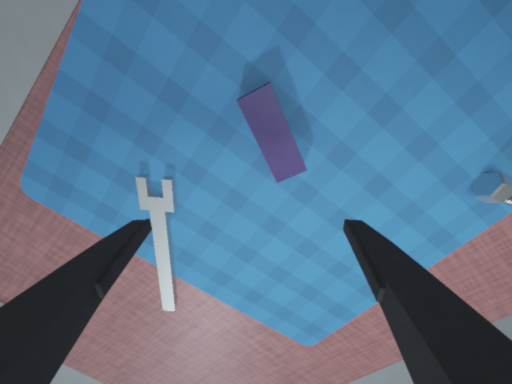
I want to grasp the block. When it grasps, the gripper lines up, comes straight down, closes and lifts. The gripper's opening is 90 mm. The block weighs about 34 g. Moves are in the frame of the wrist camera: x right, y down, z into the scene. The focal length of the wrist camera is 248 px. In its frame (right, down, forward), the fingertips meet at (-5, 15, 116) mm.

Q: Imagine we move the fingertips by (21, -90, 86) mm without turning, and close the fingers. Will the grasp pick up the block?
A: Yes
